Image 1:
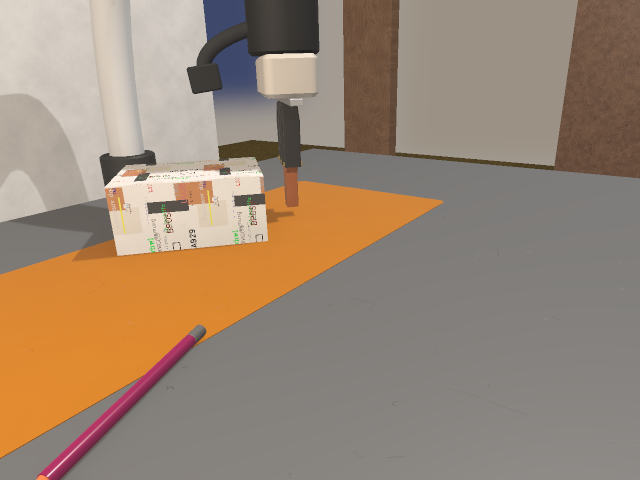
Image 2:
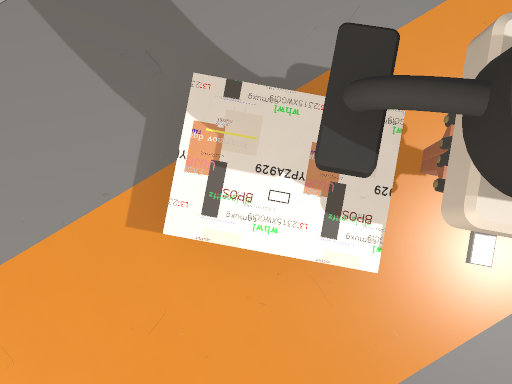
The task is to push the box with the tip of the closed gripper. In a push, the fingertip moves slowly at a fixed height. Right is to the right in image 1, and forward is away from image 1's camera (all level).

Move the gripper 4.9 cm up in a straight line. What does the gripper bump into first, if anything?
Nothing
